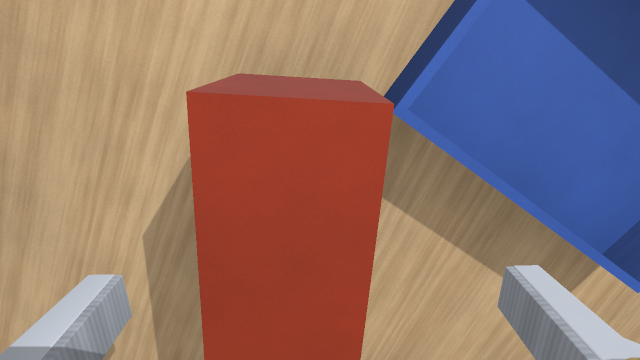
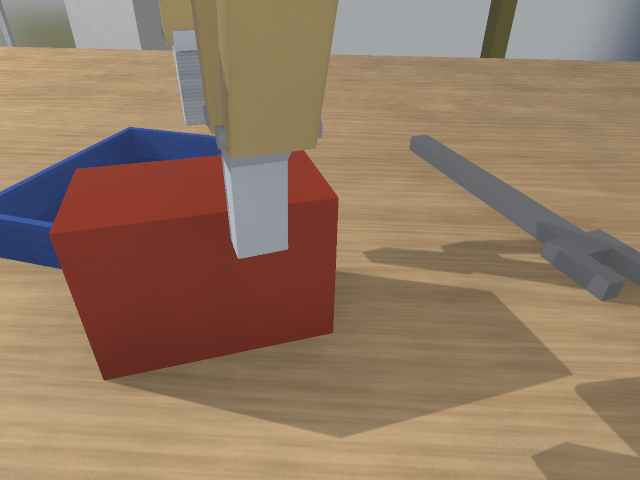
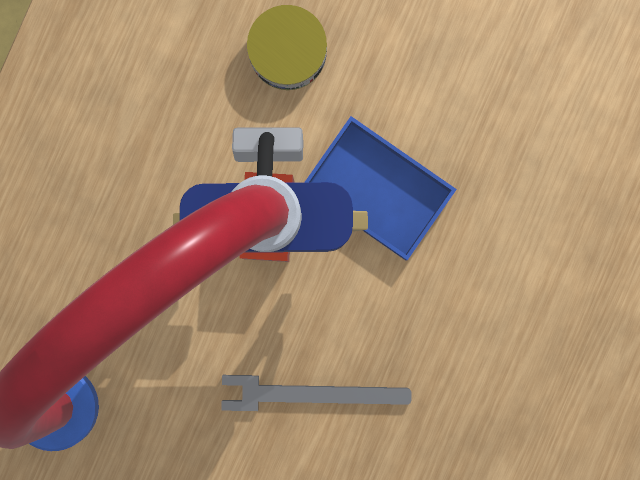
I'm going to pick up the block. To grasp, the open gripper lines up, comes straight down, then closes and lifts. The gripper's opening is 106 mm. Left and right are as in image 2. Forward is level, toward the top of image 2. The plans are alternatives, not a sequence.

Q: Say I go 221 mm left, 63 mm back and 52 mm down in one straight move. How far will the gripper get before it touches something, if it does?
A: All the way

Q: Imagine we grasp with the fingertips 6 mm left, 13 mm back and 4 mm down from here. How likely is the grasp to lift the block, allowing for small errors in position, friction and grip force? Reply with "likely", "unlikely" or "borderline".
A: borderline

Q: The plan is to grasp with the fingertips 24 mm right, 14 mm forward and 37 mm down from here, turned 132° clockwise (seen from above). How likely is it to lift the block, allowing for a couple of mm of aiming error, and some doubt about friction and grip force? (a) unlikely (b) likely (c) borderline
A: a

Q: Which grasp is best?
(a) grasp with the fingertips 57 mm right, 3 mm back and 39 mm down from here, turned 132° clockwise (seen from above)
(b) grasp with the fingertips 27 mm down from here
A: (b)

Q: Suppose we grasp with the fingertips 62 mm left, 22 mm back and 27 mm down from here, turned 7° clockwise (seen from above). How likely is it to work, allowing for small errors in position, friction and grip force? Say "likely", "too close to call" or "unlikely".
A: unlikely

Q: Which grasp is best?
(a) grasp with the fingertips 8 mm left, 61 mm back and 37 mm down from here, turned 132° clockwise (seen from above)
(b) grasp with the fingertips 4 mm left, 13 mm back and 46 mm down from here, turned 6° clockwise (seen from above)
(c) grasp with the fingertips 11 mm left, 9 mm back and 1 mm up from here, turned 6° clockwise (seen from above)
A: (b)

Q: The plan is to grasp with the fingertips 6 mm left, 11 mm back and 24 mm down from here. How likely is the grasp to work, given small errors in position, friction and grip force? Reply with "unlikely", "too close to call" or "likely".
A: likely

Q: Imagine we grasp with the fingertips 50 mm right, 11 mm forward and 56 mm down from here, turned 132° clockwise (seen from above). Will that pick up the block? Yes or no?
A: No

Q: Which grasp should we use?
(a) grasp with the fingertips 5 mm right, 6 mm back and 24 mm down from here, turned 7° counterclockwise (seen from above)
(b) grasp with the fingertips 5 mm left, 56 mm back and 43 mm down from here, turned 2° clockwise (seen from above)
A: (a)

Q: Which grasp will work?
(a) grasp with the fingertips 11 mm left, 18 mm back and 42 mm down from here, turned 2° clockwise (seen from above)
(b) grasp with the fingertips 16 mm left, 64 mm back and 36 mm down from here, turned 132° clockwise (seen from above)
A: (a)
